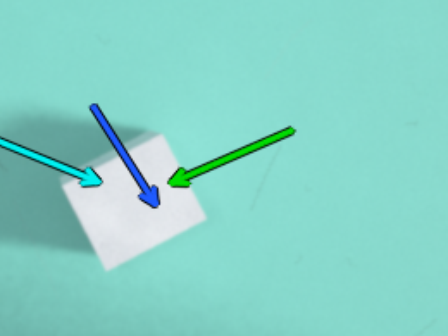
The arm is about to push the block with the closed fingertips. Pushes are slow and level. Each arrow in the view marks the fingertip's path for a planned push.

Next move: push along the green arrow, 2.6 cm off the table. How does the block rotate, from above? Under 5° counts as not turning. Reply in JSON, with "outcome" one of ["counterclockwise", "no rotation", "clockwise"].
{"outcome": "no rotation"}
